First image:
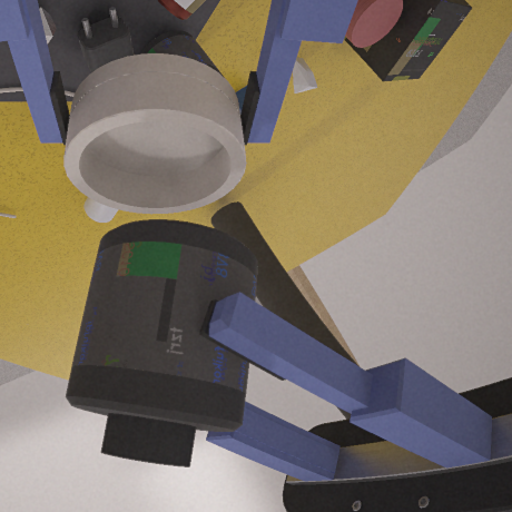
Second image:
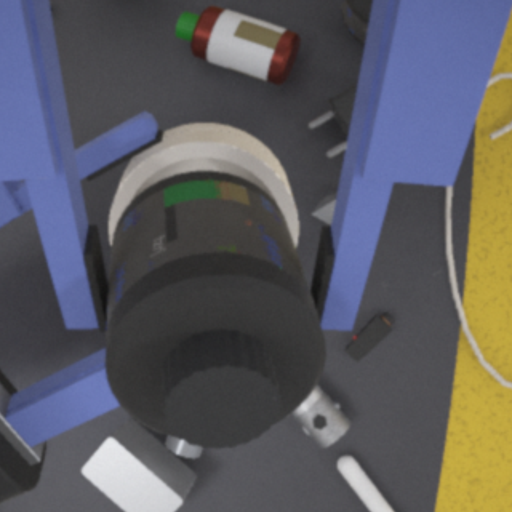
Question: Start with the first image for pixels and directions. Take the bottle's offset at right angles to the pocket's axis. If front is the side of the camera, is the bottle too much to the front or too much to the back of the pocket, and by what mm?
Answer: Too much to the back, 4 mm.
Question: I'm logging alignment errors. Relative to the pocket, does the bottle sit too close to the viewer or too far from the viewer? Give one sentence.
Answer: It sits too far from the viewer.
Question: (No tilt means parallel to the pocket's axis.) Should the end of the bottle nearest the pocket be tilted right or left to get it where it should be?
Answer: left
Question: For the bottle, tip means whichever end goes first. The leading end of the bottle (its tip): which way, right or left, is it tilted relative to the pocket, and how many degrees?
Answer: Right, 9°
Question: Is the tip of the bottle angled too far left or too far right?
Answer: Too far right
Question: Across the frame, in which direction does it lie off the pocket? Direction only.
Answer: right
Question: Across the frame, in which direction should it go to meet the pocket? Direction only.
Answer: left
